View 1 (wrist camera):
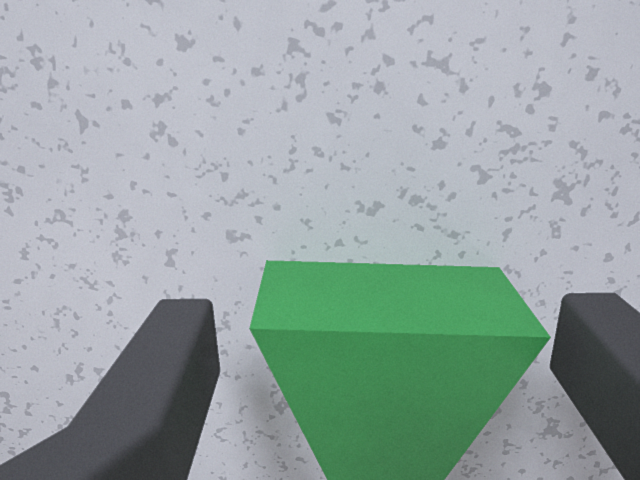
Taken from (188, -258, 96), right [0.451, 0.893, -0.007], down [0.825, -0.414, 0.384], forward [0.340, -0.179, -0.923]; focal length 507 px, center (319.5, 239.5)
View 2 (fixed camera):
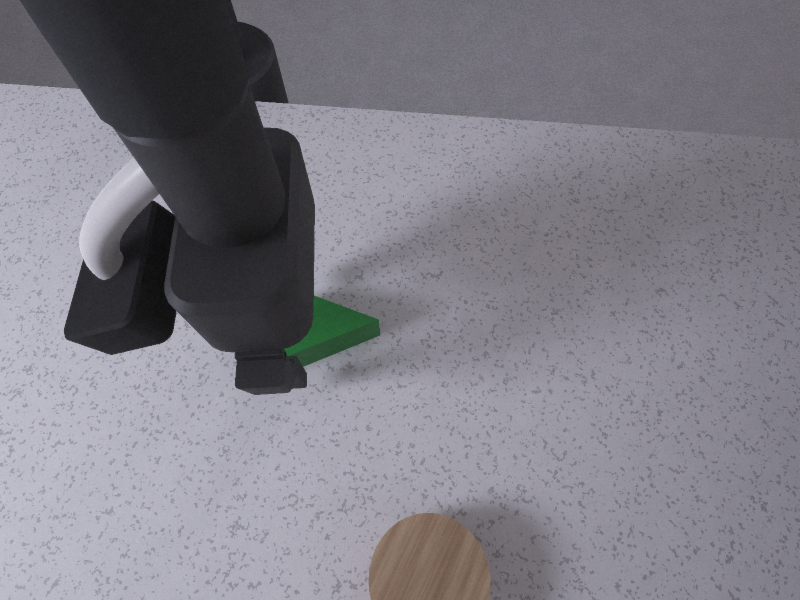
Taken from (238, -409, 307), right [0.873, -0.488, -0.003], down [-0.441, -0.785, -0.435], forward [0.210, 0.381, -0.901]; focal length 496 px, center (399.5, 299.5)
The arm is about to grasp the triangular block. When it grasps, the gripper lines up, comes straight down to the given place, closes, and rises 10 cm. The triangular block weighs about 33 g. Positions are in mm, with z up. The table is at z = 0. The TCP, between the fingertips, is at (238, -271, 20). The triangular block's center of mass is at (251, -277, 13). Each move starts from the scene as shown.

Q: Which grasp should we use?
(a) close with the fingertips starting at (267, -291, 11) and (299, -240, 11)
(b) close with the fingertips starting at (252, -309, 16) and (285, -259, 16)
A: (b)

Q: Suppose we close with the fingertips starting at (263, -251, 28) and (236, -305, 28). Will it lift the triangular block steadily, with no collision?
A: No

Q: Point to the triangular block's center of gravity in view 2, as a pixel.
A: (319, 328)

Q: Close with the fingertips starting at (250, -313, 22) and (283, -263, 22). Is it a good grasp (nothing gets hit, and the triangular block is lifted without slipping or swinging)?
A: Yes.

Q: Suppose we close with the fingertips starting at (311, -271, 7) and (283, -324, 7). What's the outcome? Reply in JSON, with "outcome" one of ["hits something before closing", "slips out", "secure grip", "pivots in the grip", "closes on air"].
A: {"outcome": "closes on air"}

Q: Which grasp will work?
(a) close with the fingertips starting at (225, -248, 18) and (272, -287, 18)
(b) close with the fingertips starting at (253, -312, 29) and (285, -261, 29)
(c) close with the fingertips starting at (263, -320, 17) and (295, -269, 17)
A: (c)

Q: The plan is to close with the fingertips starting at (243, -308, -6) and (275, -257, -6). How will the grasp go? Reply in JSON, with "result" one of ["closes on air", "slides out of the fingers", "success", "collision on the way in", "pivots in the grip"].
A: {"result": "collision on the way in"}
